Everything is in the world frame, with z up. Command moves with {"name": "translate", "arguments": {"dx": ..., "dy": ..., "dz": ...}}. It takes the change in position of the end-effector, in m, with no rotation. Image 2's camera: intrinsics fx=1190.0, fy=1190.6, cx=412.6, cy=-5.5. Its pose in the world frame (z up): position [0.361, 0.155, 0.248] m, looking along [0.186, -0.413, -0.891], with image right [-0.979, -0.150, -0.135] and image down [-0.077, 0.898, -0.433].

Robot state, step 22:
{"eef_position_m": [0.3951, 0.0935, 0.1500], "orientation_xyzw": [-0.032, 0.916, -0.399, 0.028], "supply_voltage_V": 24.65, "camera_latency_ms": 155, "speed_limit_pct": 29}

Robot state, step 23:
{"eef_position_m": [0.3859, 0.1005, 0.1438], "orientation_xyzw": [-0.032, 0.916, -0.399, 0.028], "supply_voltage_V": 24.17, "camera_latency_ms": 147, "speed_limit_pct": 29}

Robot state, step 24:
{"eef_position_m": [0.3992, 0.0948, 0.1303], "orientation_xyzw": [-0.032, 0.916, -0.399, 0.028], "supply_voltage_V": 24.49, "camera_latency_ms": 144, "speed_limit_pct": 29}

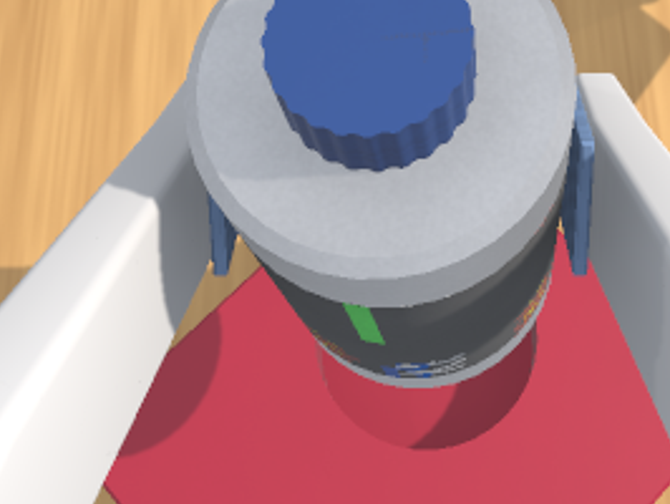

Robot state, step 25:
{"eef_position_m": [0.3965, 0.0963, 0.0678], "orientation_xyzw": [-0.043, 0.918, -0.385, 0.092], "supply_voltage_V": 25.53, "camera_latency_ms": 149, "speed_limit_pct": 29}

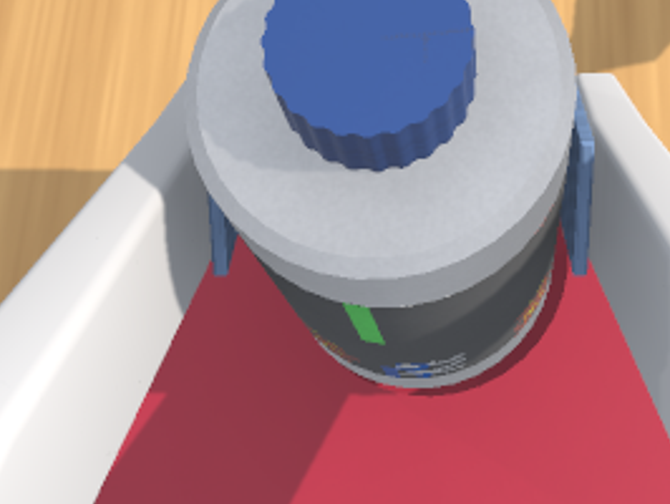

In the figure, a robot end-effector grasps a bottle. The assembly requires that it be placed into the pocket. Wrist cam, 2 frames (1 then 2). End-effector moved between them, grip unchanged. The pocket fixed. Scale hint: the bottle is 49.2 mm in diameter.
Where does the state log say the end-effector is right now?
[0.3965, 0.0963, 0.0678]
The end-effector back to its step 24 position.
{"name": "translate", "arguments": {"dx": 0.0027, "dy": -0.0015, "dz": 0.0625}}
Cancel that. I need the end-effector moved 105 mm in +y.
{"name": "translate", "arguments": {"dx": 0.0000, "dy": 0.1050, "dz": 0.0000}}
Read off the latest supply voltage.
25.53 V
